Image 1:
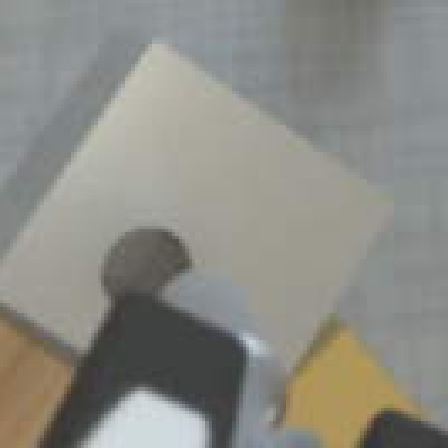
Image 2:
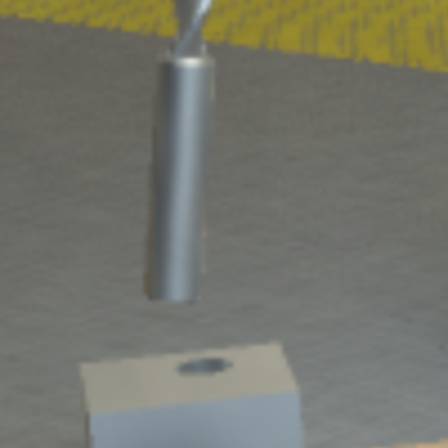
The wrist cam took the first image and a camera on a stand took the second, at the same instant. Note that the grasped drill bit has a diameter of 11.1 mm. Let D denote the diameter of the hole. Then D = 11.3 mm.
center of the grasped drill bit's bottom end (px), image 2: (171, 300)
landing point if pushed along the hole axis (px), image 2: (178, 369)

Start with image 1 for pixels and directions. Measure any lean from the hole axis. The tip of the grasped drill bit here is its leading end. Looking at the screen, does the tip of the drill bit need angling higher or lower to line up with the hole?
Higher

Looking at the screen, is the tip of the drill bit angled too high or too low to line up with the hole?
Too low
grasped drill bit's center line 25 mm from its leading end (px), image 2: (179, 176)
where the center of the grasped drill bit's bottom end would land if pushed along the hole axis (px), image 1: (179, 291)
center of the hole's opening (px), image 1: (147, 272)

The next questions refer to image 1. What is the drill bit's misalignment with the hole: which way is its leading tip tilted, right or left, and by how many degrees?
Right, 8 degrees
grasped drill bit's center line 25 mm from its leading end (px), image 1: (211, 352)
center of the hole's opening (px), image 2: (203, 366)

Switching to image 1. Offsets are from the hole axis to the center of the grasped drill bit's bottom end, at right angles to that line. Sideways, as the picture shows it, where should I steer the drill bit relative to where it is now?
Further left

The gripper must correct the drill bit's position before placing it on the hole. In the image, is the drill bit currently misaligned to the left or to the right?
To the right

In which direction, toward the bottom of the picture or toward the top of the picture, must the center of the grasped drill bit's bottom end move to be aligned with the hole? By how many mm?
3 mm up

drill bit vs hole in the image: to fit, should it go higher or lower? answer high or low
high
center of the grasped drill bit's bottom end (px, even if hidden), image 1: (200, 315)

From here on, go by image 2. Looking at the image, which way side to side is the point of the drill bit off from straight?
Left
